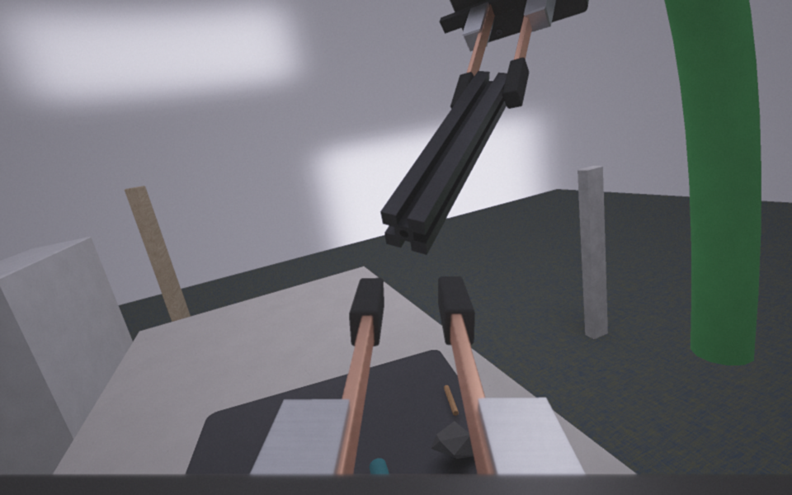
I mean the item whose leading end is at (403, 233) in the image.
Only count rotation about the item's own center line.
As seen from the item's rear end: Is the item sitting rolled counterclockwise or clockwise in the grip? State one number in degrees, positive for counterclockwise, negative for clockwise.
19

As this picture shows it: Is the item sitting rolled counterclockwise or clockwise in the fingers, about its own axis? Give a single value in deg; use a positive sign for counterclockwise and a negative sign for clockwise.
-19

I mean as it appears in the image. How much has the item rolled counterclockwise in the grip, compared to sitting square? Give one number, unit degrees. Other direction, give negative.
-19
